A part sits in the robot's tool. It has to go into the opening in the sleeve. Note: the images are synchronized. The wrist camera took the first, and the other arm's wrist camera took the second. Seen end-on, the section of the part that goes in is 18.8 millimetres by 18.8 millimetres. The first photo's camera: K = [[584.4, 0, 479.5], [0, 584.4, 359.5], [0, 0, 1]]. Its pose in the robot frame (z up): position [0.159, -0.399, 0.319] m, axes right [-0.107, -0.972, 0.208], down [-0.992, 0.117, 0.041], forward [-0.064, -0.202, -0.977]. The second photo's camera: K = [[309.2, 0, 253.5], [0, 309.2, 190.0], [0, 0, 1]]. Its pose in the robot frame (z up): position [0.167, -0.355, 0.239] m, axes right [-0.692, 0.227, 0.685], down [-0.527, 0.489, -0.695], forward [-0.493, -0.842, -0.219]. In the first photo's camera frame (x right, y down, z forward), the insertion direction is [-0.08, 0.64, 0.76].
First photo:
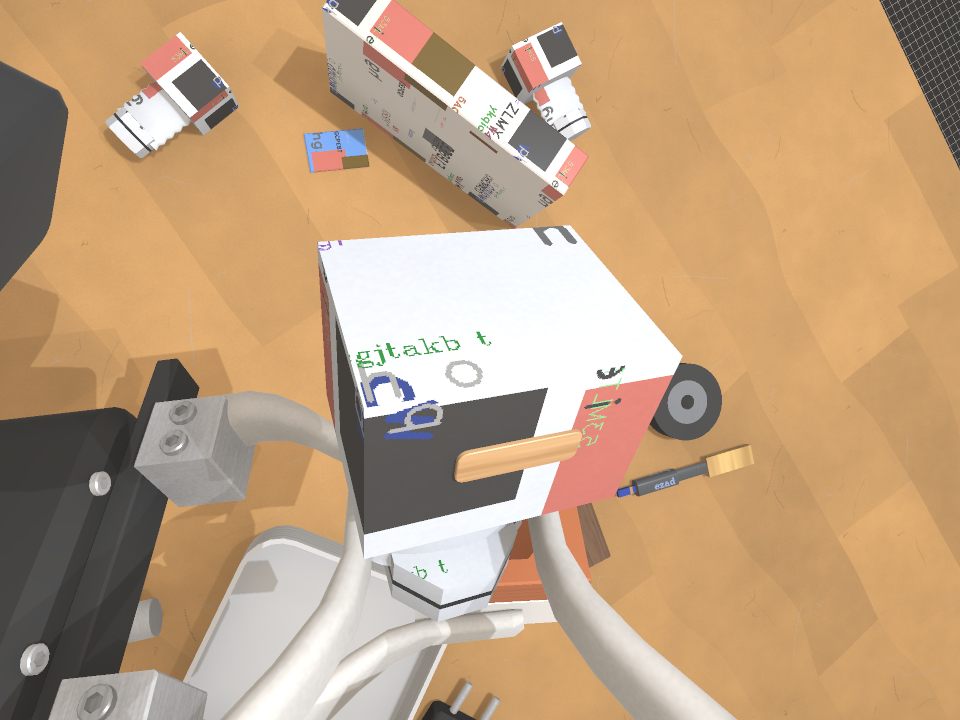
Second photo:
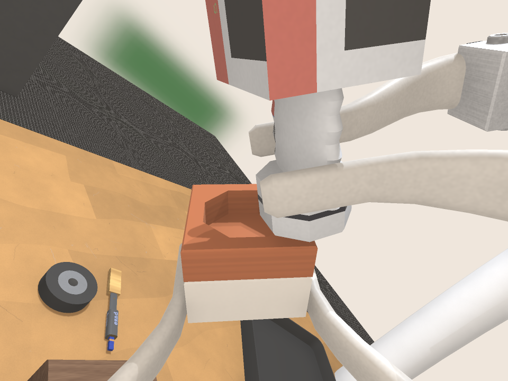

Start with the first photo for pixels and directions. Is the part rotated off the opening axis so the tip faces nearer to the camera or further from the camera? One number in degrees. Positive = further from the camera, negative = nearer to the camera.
-8.1
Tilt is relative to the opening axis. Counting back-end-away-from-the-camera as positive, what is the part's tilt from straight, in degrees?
8.1 degrees
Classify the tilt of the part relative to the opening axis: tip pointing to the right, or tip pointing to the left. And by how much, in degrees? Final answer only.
left, 1.8°
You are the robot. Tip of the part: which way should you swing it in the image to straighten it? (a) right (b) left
a
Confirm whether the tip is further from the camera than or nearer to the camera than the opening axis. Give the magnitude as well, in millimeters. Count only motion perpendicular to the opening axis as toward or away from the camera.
nearer, 14.6 mm
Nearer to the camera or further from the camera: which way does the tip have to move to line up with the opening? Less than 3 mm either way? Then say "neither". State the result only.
further
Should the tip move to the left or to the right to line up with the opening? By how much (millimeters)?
right, 7.3 mm
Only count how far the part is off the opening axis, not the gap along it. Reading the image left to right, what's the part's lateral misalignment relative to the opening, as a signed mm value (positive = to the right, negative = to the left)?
-7.3 mm
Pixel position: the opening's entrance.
(496, 502)
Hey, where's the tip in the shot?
(443, 561)
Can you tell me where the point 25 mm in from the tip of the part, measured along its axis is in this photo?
(460, 466)
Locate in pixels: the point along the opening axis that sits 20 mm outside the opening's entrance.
(509, 444)
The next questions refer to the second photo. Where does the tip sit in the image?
(305, 216)
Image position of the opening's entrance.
(246, 211)
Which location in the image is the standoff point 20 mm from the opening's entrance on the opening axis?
(248, 137)
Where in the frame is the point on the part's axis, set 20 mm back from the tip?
(302, 129)
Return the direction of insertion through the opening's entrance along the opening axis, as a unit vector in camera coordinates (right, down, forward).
[-0.04, 0.87, 0.49]
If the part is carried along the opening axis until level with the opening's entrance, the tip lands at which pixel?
(302, 234)
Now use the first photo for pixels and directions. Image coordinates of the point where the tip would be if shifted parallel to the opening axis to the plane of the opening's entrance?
(442, 573)
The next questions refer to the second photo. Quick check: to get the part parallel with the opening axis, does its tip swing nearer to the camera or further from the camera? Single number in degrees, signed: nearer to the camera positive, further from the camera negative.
-2.1
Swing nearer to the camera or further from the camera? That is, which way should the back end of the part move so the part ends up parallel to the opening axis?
nearer
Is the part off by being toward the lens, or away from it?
Toward the lens, 7.8 mm.
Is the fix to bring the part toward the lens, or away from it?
Away from the lens, 7.8 mm.
